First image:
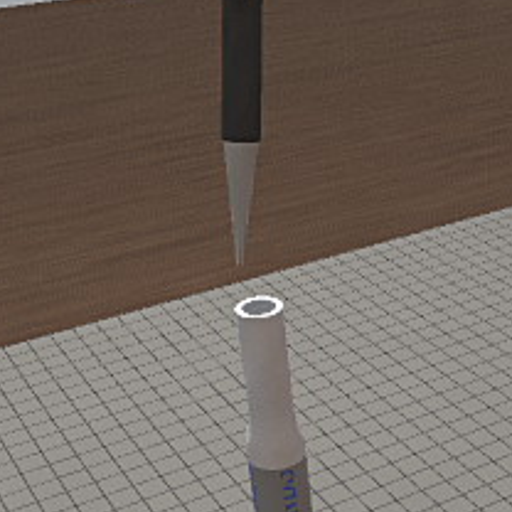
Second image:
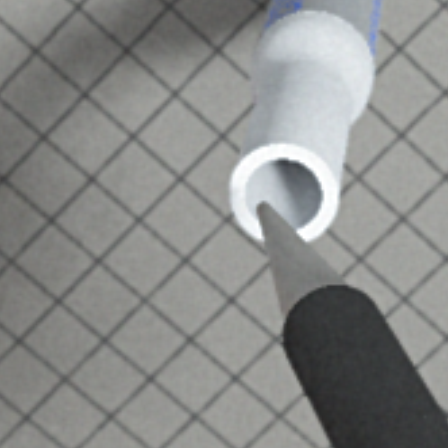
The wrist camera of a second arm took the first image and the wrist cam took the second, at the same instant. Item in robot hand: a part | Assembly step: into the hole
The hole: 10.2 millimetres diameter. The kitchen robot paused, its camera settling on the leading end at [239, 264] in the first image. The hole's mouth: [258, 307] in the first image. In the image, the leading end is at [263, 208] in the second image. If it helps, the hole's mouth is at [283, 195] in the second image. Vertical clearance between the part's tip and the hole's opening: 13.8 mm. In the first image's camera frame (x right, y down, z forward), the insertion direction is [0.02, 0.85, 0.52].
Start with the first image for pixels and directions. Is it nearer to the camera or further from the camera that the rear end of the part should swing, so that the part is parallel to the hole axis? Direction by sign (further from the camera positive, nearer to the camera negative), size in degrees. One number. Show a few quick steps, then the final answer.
If it were straight, the part would be seen about 66° from end-on
It's seen about 82° from end-on
Its rear end leans 82 - 66 = 16° further from the camera, so its leading end points nearer to the camera
Answer: -16

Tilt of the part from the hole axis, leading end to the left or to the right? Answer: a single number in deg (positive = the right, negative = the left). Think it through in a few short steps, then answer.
Leading end at [239, 264]
50 mm back along its center line: [241, 81]
If it were straight, that would be at [217, 87]
The difference has a component of 25.3 px to the right
At about 3.81 px/mm, that's 25.3 / 3.81 = 6.6 mm
Its rear end leans asin(6.6 / 50) = 8° that way, so its leading end points to the left
Answer: -8

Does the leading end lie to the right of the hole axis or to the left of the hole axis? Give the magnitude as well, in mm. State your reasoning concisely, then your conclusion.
Leading end at [239, 264], hole at [258, 307]
Gap along the axis ≈ 13.8 mm
Pushed straight in, it lands at [245, 308]
Its miss has a component of 13.6 px to the left
Scale that way ≈ 3.49 px/mm
Offset = 13.6 / 3.49 = 3.9 mm
Answer: Left, 3.9 mm
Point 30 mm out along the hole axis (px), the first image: [247, 209]
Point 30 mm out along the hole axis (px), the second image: [261, 292]
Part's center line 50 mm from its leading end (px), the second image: [369, 398]
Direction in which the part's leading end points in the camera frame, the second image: [-0.30, -0.37, 0.88]
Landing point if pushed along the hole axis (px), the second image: [273, 167]
